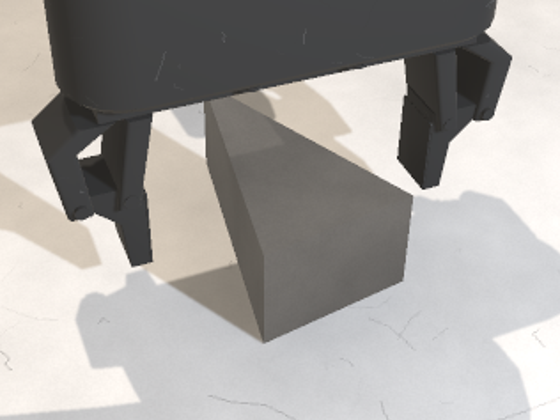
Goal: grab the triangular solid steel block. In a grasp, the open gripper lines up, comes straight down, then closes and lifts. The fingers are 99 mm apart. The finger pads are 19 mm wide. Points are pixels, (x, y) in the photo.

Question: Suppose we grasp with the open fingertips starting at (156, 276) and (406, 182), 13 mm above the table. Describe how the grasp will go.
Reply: It's held firmly, and lifts cleanly.
